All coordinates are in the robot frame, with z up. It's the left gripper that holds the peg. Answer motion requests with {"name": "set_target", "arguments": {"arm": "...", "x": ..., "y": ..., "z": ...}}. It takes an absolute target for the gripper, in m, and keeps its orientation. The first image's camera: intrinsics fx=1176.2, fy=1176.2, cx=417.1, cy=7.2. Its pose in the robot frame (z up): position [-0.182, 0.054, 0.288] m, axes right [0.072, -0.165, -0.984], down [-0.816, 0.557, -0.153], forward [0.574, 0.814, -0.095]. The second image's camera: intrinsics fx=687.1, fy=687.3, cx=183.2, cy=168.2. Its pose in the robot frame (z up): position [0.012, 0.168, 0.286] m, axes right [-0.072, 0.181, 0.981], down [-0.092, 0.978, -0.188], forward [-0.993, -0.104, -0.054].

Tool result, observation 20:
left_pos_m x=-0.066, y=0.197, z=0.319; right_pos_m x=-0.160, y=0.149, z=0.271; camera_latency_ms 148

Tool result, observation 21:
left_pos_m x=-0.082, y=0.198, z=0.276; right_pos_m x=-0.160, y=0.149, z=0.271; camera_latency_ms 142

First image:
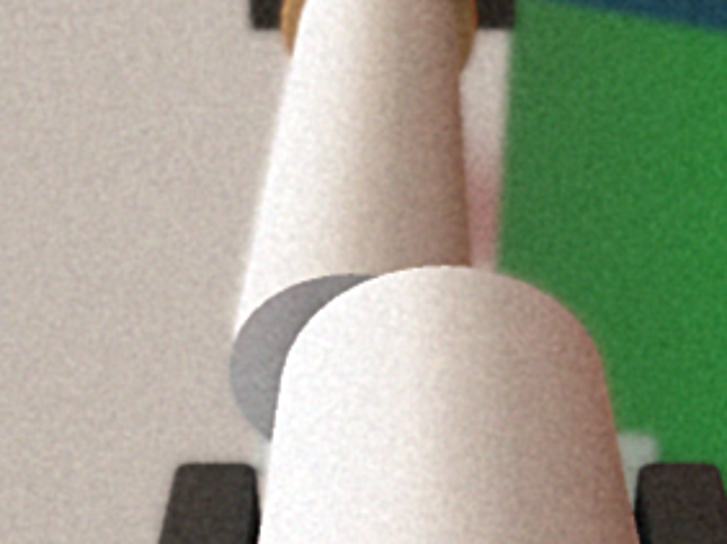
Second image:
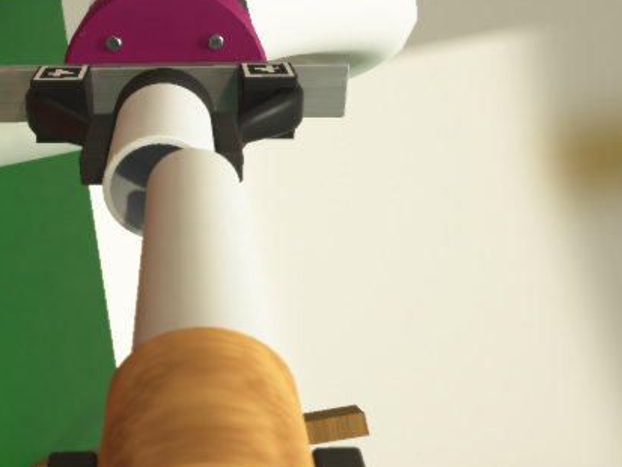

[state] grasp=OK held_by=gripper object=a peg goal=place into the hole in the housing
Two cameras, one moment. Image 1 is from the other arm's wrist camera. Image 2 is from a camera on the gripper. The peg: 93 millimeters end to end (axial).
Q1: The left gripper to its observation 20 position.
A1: {"name": "set_target", "arguments": {"arm": "left", "x": -0.066, "y": 0.197, "z": 0.319}}

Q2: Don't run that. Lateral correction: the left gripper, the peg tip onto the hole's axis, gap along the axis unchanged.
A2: {"name": "set_target", "arguments": {"arm": "left", "x": -0.082, "y": 0.197, "z": 0.268}}
